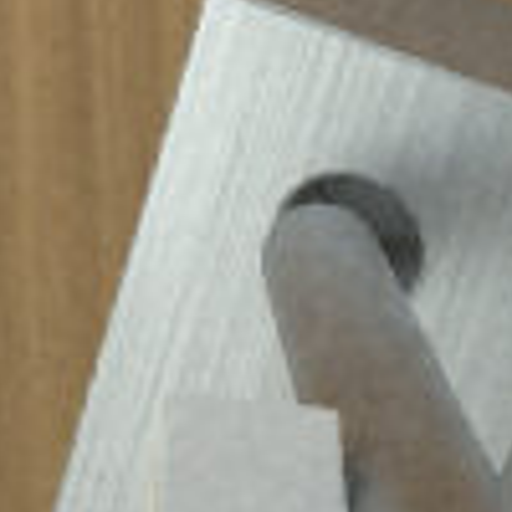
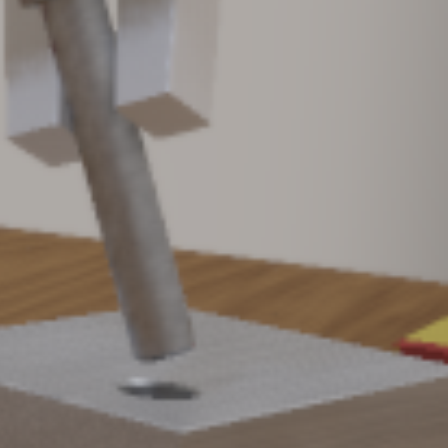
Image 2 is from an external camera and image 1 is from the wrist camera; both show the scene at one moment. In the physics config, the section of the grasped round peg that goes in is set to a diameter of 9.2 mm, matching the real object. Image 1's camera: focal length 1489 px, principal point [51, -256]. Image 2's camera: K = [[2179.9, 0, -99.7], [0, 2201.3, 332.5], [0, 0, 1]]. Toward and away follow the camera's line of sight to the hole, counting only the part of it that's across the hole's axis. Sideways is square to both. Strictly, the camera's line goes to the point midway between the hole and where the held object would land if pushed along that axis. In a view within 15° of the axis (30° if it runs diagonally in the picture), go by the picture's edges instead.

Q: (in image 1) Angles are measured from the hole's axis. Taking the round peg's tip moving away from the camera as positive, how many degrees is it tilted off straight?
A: 11°
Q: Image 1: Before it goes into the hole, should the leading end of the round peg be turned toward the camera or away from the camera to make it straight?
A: toward
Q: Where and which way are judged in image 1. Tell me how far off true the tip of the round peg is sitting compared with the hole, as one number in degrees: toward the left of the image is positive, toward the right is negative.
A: 17°
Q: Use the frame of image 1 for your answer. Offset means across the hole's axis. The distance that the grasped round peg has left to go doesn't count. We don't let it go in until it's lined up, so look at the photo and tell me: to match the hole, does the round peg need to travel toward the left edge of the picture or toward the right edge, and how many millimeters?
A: Toward the right edge, 1.5 mm
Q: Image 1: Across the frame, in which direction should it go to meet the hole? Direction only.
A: right
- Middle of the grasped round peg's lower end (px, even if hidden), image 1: [319, 259]
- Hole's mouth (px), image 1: [348, 248]
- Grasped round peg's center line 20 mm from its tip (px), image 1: [364, 376]
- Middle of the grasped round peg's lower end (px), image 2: [166, 355]
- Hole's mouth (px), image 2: [158, 389]
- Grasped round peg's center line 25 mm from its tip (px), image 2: [121, 185]
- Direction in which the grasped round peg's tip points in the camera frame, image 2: [0.27, 0.96, 0.07]
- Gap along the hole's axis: 5.3 mm
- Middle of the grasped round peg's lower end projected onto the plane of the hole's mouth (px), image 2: [163, 392]
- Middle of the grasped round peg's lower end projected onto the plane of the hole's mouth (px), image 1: [332, 233]
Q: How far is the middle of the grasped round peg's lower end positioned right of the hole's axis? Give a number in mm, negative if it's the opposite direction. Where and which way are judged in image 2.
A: 0.8
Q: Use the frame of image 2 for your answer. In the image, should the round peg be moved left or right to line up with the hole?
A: Left
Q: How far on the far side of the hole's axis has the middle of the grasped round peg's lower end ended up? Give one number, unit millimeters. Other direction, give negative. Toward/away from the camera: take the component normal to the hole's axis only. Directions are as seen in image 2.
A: -1.4
